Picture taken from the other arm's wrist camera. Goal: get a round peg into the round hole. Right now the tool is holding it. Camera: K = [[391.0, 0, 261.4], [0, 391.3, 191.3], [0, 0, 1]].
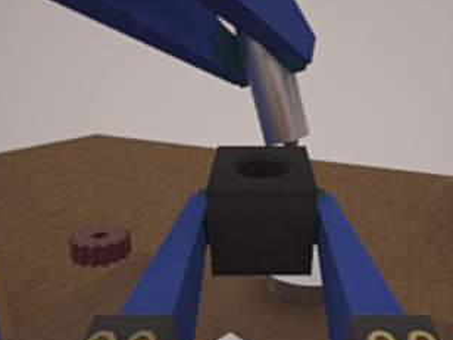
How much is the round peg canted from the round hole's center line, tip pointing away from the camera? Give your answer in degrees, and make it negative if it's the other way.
-12

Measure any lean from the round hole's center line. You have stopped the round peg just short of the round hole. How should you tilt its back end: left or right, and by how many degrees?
Right, 15°

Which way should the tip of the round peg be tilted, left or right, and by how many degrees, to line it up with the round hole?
Left, 15 degrees

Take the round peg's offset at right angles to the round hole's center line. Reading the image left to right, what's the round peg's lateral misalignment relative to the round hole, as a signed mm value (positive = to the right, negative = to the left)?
+8.9 mm

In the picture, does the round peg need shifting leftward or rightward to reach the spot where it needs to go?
It needs shifting leftward.

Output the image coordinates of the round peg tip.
(287, 138)

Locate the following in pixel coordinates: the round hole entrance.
(262, 165)

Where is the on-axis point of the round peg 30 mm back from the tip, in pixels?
(266, 55)

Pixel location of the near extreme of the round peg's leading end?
(286, 142)

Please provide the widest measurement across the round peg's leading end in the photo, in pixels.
46 px

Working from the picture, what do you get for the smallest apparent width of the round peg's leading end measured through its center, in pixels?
7 px

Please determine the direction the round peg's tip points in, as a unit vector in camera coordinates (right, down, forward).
[0.26, 0.93, 0.25]

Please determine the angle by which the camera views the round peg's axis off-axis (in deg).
82°

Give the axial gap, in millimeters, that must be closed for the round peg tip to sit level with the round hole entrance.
10.1 mm

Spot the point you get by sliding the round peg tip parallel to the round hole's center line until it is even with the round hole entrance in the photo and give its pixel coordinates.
(286, 164)
